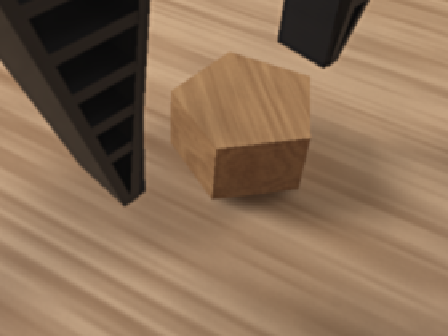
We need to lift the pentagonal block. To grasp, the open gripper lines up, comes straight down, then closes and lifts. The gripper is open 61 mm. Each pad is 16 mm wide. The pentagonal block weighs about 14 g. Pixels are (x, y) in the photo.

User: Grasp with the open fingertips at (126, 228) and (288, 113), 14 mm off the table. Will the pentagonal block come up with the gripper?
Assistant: No.
